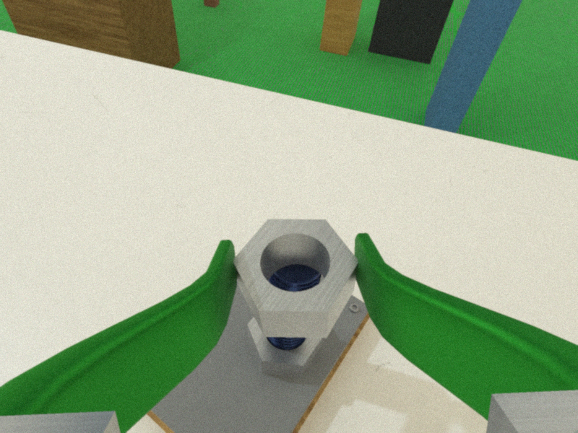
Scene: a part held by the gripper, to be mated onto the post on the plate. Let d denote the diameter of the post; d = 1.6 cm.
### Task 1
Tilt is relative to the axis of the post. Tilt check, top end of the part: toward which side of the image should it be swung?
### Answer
Right
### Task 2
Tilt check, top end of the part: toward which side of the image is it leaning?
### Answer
Left
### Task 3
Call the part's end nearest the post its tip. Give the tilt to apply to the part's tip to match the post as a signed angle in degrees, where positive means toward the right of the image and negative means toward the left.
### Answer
-6°
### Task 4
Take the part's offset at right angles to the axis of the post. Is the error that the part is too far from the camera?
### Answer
No
